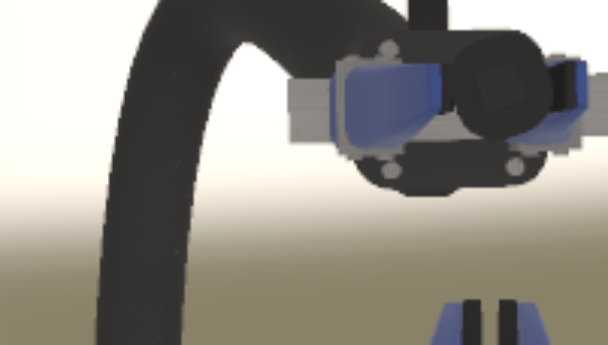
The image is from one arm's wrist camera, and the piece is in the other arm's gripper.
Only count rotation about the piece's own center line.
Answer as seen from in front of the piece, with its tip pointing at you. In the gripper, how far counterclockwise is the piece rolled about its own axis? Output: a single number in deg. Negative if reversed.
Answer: +17.6

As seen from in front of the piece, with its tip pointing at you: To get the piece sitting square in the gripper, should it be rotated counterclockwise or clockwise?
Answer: clockwise
